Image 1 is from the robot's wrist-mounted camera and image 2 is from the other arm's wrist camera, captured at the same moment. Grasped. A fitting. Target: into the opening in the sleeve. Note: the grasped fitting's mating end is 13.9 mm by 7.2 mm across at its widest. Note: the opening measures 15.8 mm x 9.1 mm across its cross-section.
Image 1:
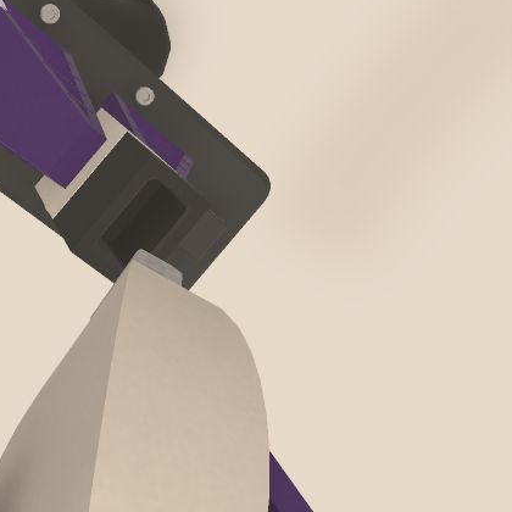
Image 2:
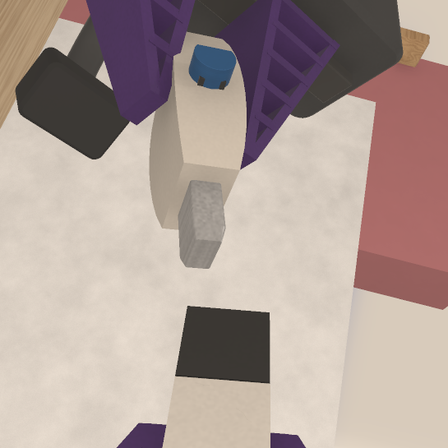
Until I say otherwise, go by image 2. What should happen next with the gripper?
Tilt the fitting's rear end 10° right and 20° to the far side, pivoting on its leading end. Turn it 12° clockwise, as seen from its rear end. Move the fitting 6.7 mm right and 4.3 mm to the far side. Then slide it straight in.

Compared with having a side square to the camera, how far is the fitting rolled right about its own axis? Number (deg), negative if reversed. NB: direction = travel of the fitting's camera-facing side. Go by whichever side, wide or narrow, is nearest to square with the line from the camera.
17

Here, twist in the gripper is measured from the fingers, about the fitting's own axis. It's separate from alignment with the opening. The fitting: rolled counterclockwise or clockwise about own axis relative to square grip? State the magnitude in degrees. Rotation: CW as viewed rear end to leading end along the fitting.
26° clockwise
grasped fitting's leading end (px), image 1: (137, 285)
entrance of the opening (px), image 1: (142, 227)
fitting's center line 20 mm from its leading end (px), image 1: (123, 377)
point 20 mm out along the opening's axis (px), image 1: (180, 274)
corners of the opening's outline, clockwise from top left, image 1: (153, 176), (191, 207), (131, 277), (93, 248)
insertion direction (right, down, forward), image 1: [-0.29, -0.26, 0.92]
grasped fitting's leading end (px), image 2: (203, 254)
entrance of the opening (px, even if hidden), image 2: (224, 352)
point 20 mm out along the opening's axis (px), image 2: (230, 285)
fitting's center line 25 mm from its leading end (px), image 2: (196, 168)
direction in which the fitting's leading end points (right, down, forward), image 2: [0.11, 0.81, -0.58]
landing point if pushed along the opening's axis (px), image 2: (190, 331)
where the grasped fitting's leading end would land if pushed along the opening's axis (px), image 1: (97, 226)

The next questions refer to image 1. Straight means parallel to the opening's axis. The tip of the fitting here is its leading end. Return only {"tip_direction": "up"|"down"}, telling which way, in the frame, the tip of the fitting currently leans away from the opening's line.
{"tip_direction": "up"}

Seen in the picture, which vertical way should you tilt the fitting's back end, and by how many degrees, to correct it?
Up, 8°
